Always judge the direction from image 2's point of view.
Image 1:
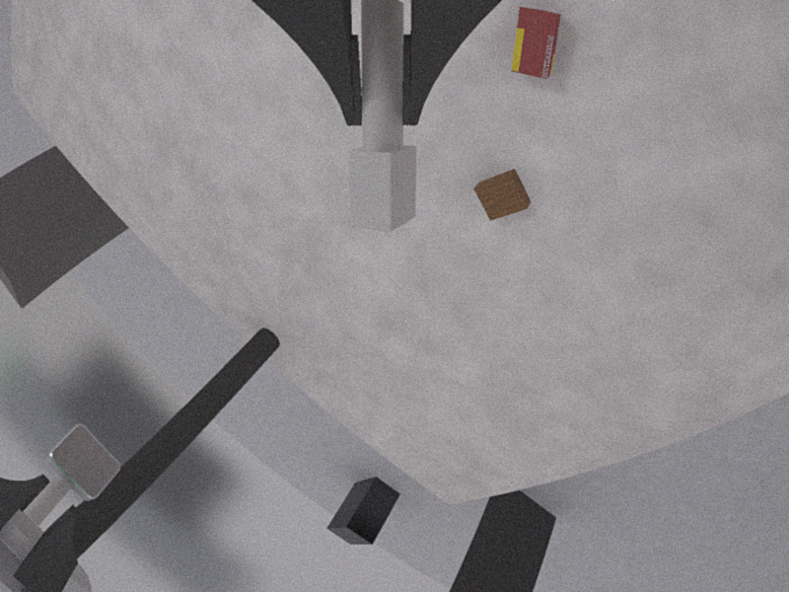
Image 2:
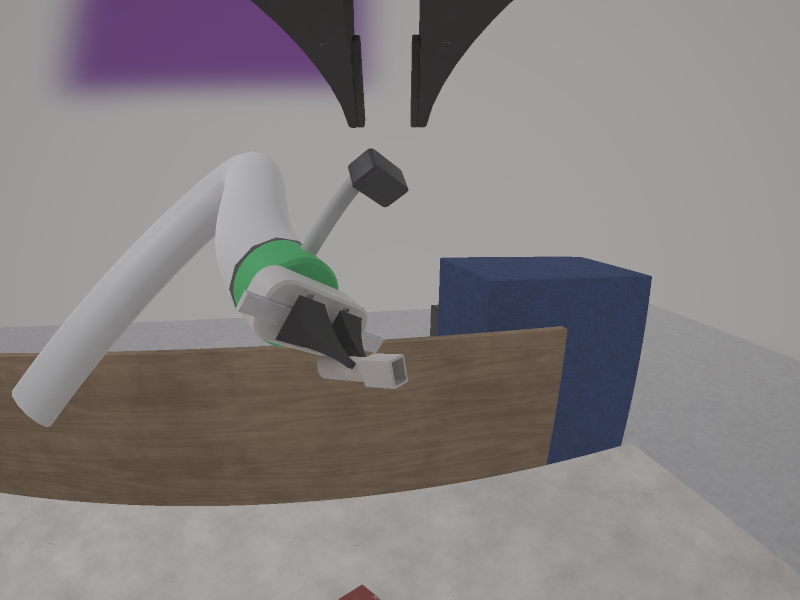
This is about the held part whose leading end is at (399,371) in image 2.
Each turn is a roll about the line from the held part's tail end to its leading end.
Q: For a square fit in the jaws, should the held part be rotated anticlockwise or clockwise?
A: Clockwise
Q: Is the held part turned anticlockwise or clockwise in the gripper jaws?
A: Anticlockwise
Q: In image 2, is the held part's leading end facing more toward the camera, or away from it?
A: Toward
